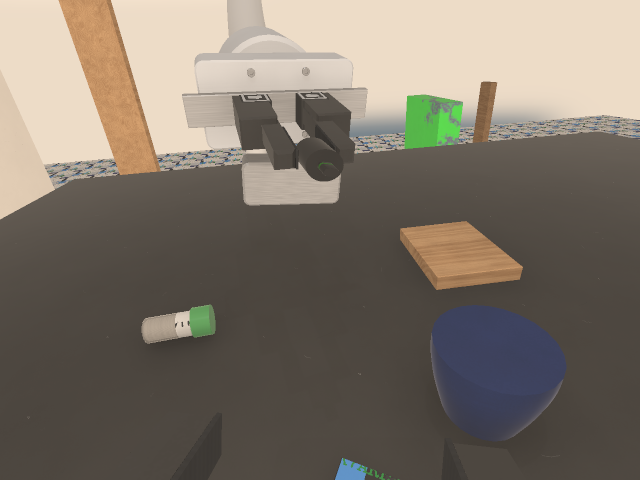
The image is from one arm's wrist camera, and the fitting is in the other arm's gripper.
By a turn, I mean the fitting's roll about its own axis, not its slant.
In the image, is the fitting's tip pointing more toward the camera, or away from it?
toward
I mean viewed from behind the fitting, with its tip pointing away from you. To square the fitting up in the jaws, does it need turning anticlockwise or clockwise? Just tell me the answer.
clockwise
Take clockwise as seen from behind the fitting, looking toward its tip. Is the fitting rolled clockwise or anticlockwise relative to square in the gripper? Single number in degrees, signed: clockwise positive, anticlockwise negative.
-12
